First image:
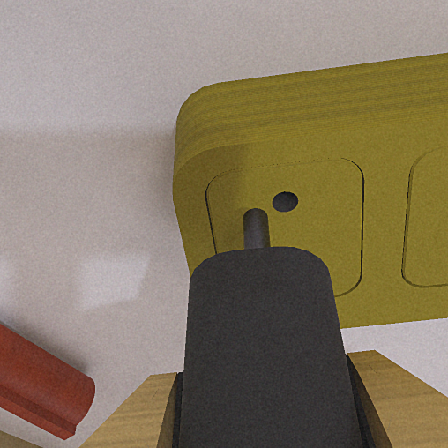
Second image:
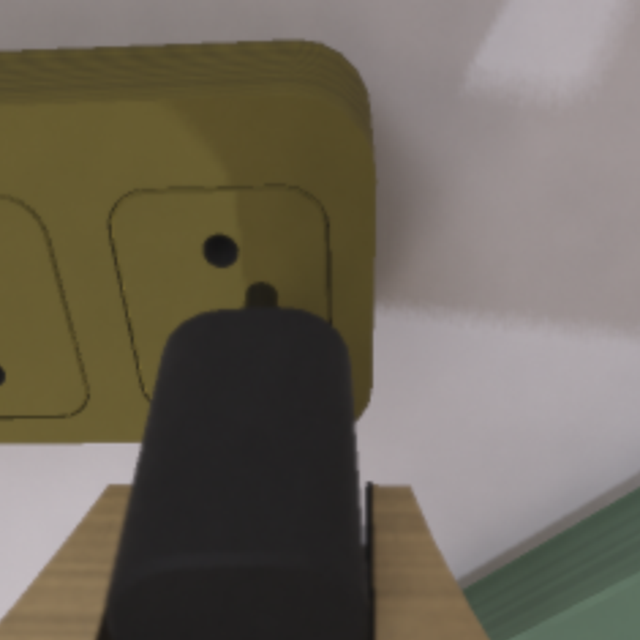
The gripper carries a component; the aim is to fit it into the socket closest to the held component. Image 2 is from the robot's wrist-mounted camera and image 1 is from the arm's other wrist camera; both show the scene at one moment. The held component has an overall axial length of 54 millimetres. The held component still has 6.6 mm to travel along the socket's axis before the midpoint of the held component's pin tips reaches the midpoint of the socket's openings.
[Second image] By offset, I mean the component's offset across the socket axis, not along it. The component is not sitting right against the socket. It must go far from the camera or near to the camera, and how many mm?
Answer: Near to the camera, by 1.7 mm.
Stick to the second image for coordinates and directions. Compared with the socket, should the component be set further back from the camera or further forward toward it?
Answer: Further forward
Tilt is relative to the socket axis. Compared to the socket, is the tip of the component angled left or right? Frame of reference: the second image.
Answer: Left.
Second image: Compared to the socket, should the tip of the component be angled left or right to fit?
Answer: Right.
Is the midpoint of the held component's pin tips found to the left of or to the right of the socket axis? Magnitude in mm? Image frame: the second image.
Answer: Right, 6.3 mm
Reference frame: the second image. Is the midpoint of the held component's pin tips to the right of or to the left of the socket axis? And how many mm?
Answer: Right, 6.3 mm
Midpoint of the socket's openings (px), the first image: (288, 239)
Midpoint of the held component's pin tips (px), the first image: (260, 254)
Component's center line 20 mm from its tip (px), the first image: (265, 341)
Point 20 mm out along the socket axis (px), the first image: (301, 317)
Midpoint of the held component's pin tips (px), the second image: (266, 356)
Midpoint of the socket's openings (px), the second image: (227, 313)
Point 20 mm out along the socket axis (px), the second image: (211, 397)
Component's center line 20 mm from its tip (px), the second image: (261, 450)
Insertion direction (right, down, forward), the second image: [0.04, -0.67, 0.74]
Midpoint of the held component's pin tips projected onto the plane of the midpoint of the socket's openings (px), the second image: (269, 330)
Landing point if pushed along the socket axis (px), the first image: (257, 231)
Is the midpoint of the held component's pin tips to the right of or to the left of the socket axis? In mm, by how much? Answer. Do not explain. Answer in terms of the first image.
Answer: Left, 5.7 mm
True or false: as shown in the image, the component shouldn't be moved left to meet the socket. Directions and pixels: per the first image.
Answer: True
